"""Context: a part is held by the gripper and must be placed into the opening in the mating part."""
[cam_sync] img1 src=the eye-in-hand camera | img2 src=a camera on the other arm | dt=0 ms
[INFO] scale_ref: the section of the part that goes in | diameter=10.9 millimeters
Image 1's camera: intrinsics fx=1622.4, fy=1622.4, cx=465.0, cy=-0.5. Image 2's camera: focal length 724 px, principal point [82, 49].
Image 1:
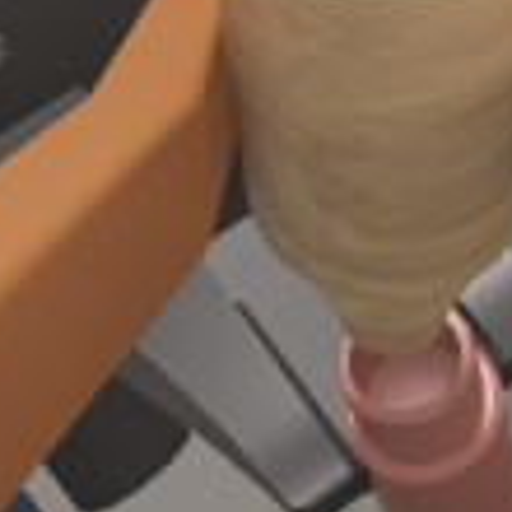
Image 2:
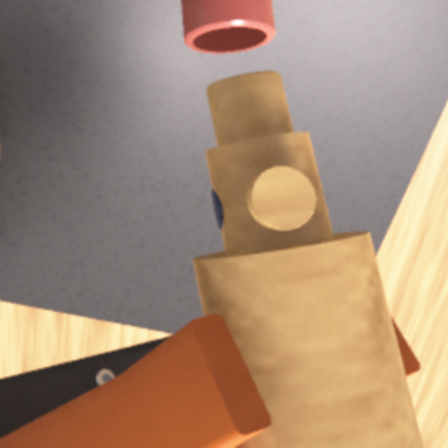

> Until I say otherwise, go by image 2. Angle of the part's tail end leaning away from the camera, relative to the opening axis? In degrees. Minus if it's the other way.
7
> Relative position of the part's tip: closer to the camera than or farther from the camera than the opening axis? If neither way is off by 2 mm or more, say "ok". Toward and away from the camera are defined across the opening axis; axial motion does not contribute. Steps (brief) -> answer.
Image 2: tip at [242, 80], opening at [229, 39]
Image 1: tip at [392, 304], opening at [404, 356]
Let g be the gap along the axis, d the offset away from image 2's camera, and s the offset to the right in image 2
s ≈ 1.3 mm
In image 2 it looks 6.1 mm out along the axis: 0.94 g + 0.33 d = 6.1
In image 1 it looks 4.9 mm out along the axis: 0.46 g - 0.81 d + 0.36 s = 4.9
Solving: g = 7.0 mm, d = -1.5 mm
Answer: ok
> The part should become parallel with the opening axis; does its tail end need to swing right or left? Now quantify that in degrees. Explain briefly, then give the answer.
Tip at [242, 80]
30 mm back along its center line: [289, 293]
If it were straight, that would be at [264, 297]
The difference has a component of 25.8 px right
At about 7.68 px/mm, that's 25.8 / 7.68 = 3.4 mm
Its tail end leans asin(3.4 / 30) = 7° that way, so its tip points left
Answer: 7 deg left
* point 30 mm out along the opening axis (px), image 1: [347, 195]
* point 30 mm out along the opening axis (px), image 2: [249, 244]
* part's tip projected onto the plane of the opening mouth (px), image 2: [237, 35]
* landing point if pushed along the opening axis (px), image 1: [404, 337]
